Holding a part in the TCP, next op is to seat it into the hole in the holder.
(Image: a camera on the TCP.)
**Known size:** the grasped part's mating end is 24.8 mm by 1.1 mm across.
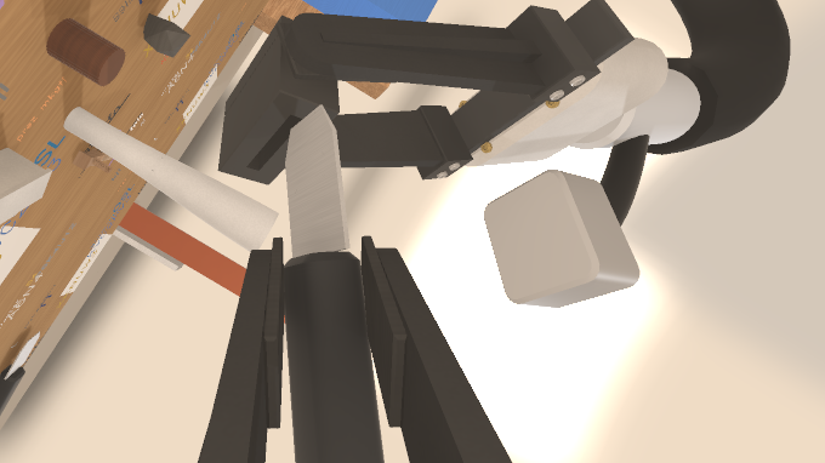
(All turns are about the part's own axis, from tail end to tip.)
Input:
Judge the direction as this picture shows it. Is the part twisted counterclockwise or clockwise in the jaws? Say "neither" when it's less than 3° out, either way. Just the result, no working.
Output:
Clockwise
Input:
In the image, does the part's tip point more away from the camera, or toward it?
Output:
Away
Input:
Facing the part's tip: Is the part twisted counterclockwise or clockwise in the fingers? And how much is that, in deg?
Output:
Counterclockwise, 27°
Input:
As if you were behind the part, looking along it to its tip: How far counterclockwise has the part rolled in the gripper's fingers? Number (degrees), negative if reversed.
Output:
-27
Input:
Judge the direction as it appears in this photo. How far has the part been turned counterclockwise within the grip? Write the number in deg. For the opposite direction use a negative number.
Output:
-27
